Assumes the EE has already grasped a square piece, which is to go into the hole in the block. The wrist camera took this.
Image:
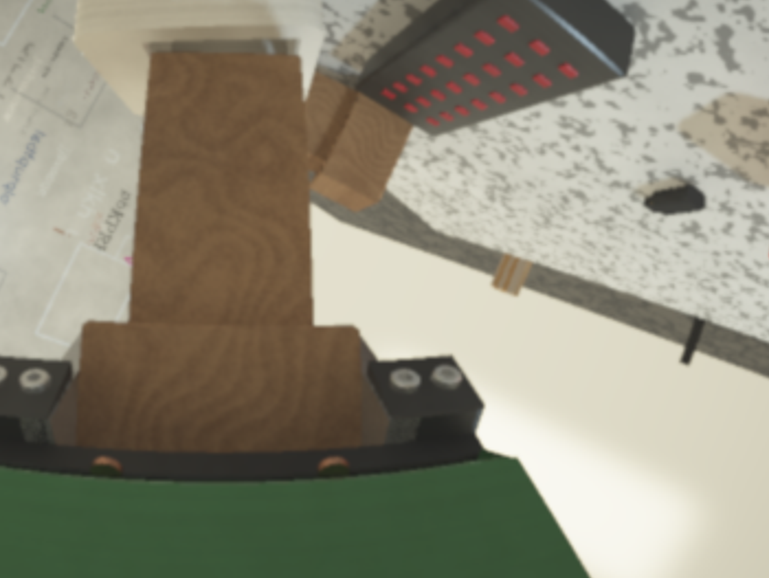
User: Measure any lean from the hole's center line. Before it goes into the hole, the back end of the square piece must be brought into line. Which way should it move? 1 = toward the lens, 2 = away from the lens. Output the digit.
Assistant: 2
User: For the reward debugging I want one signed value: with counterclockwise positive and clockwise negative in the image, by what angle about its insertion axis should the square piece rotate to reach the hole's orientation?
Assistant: 4°
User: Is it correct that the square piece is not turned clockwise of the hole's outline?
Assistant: No
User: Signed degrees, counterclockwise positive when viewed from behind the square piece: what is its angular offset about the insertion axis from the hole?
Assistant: -4
